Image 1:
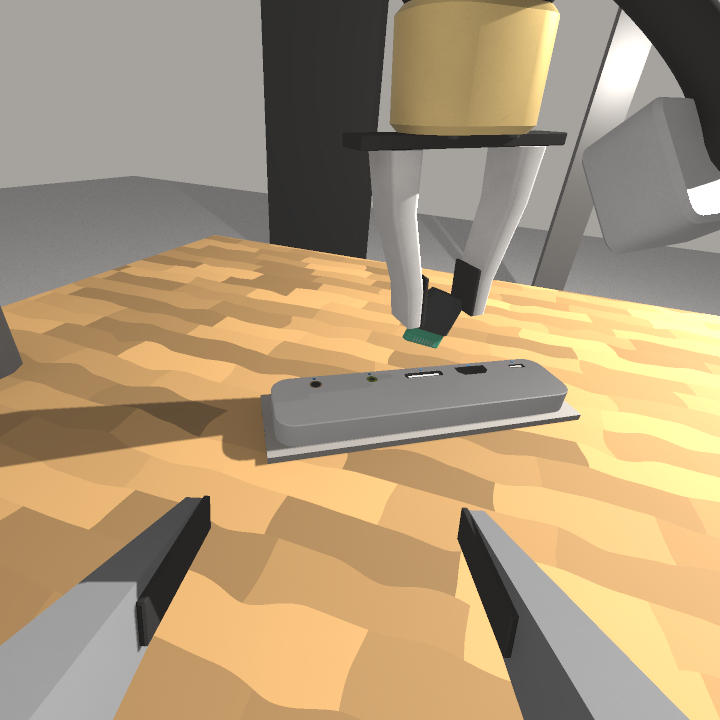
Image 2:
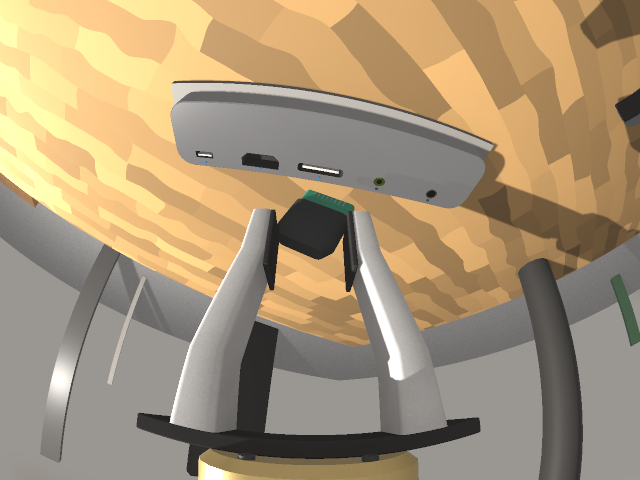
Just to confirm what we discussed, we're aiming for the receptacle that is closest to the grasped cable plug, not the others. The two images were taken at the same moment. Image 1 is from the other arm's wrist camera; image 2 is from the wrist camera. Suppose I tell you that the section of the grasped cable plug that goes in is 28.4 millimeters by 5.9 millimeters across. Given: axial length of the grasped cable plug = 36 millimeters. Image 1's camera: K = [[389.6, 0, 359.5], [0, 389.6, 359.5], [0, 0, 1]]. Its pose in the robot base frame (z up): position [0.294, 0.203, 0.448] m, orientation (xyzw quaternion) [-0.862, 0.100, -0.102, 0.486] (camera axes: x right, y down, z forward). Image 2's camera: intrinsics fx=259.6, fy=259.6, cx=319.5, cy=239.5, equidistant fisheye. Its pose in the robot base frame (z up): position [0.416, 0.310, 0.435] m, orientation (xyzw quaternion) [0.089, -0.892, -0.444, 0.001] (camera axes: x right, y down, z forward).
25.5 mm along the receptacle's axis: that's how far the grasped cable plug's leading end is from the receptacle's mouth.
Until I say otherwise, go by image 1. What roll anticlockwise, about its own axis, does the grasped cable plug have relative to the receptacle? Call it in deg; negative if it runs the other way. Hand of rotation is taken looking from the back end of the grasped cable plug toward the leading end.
7
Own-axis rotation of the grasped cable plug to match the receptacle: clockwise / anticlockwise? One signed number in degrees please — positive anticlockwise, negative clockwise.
-7
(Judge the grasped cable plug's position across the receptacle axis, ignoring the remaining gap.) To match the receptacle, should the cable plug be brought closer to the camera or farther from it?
Farther
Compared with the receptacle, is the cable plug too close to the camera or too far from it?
Too close
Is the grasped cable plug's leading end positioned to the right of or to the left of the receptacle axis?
left
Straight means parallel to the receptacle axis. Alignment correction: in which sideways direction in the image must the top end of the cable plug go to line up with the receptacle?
Left
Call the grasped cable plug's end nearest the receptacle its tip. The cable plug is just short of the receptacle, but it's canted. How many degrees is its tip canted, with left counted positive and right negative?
+18°
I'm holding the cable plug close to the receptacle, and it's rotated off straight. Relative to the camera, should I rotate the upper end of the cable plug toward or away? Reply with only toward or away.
toward
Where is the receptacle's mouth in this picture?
[424, 374]
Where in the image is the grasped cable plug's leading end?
[419, 342]
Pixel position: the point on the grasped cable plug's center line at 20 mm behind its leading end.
[434, 316]
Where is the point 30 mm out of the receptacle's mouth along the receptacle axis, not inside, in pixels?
[431, 336]
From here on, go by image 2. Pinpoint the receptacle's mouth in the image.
[320, 170]
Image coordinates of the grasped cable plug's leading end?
[330, 200]
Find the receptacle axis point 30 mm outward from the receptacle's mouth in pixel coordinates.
[316, 203]
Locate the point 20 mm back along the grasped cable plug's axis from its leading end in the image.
[314, 224]
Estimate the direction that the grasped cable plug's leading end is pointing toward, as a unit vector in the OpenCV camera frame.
[0.43, -0.68, 0.59]
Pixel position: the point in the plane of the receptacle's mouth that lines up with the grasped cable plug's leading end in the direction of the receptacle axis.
[332, 172]
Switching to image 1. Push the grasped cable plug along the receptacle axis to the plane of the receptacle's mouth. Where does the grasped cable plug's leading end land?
[414, 375]
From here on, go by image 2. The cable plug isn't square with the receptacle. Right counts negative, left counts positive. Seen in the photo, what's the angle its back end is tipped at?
21°
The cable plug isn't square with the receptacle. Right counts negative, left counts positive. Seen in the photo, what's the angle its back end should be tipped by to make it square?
-21°
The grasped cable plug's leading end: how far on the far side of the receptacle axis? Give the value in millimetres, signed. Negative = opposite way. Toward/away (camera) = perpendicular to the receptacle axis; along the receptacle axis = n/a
0.7
